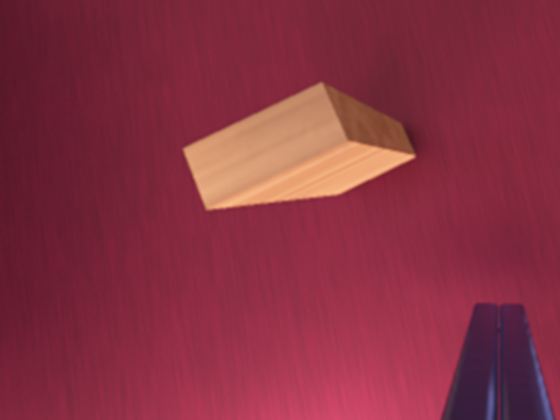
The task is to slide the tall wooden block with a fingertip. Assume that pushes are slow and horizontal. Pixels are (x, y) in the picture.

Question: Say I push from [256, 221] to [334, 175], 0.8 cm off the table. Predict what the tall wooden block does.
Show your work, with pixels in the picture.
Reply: In the picture, it goes mostly right.
The center of mass is at [332, 153]. Projected to the push's height, it's at [364, 157].
The push's line passes through the center of mass.
Pushing right, through the center of mass, slides it with almost no turn.
Answer: It slides along with almost no turn.
